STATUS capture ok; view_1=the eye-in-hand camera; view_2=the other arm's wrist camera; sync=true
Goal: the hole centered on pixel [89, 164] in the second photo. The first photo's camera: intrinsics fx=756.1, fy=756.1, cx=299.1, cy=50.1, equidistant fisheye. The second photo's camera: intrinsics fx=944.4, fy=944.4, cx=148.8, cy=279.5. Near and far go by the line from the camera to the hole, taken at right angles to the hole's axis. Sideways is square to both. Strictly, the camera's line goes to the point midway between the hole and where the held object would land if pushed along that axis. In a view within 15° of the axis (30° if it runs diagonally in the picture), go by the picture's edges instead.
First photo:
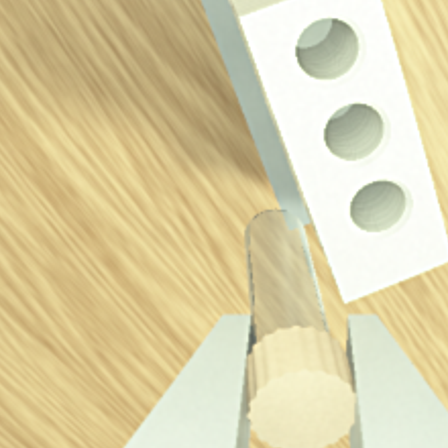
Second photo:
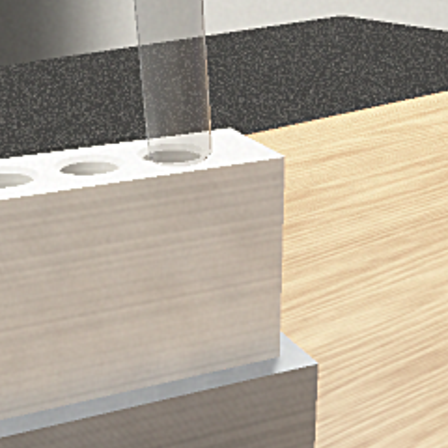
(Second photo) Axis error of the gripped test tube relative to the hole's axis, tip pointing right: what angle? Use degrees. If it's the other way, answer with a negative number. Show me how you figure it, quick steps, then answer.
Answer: Tip at [180, 156]
30 mm back along its center line: [170, 25]
If it were straight, that would be at [178, 22]
The difference has a component of 8.4 px left
At about 4.64 px/mm, that's 8.4 / 4.64 = 1.8 mm
Its rear end leans asin(1.8 / 30) = 3° that way, so its tip points right
Final answer: 3
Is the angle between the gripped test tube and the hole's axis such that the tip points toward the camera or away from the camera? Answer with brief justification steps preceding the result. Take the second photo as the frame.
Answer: If it were straight, the gripped test tube would be seen about 74° from end-on
It's seen about 69° from end-on
Its rear end leans 74 - 69 = 5° toward the camera, so its tip points away from the camera
Final answer: away
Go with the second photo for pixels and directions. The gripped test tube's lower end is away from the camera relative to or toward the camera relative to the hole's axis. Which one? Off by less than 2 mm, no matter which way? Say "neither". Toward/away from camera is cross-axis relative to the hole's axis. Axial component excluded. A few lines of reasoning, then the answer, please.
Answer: The second photo: tip at [180, 156], hole at [89, 164]
The first photo: tip at [274, 234], hole at [355, 134]
Let g be the gap along the axis, d the offset away from the second photo's camera, and s the offset to the right in the second photo
s ≈ 22.1 mm
In the second photo it looks 0.8 mm out along the axis: 0.96 g + 0.29 d - 0.01 s = 0.8
In the first photo it looks -29.3 mm across the axis (right is positive): 0.83 d - 0.56 s = -29.3
Solving: g = 7.2 mm, d = -20.4 mm
Final answer: toward
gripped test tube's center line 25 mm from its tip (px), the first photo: [283, 288]
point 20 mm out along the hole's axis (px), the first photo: [378, 169]
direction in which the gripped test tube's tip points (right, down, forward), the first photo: [-0.10, -0.23, 0.97]
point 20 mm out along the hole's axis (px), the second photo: [84, 85]
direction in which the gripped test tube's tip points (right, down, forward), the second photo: [0.09, 0.87, 0.48]
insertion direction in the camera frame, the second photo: [0.03, 0.91, 0.40]
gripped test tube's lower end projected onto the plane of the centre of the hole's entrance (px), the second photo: [181, 186]
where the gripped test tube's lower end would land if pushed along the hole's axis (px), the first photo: [269, 220]
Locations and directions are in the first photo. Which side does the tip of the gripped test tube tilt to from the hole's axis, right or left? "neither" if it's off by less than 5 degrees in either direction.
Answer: neither
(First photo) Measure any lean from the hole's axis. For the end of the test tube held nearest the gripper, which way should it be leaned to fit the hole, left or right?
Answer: right
